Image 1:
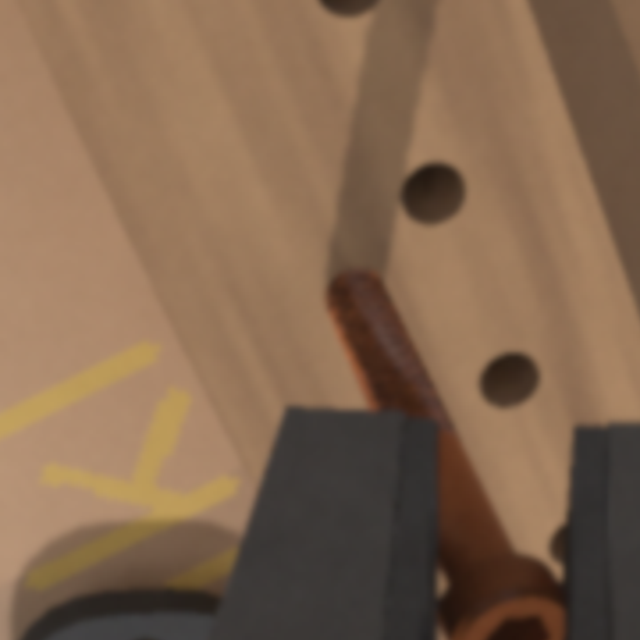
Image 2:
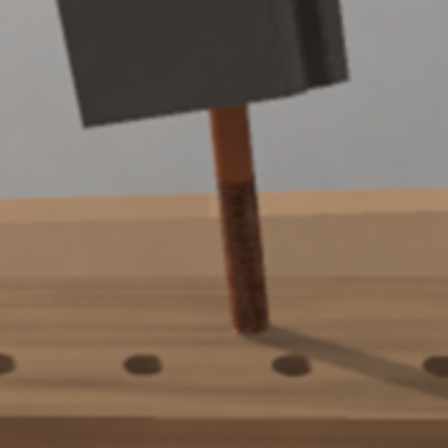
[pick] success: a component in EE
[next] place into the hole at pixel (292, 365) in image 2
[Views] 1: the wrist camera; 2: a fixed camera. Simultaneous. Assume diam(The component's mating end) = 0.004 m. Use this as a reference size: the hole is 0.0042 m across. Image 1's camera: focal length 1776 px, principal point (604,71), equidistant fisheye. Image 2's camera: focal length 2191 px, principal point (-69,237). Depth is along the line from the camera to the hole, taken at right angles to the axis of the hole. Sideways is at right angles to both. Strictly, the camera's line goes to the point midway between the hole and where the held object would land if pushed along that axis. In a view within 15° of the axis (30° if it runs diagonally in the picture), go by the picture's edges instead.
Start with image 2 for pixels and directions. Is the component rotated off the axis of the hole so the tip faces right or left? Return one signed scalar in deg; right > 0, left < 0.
6

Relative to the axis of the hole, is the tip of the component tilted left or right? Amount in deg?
6° right

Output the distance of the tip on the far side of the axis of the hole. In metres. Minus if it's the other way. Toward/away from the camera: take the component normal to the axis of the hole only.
0.0066

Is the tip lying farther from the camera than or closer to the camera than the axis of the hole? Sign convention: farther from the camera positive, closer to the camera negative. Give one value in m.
0.0066

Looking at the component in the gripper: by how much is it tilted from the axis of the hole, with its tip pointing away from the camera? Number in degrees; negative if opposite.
-1

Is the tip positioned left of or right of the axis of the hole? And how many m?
0.0042 m left
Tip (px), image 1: (354,293)
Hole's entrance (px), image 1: (433,193)
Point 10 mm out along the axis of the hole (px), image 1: (479,260)
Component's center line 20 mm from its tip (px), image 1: (444,490)
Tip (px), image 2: (251,326)
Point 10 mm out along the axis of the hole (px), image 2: (296,276)
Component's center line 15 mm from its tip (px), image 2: (237,194)
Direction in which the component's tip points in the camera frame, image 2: [0.15, 0.89, 0.43]
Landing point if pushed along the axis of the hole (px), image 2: (250,329)
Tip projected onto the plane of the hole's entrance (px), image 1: (353,291)
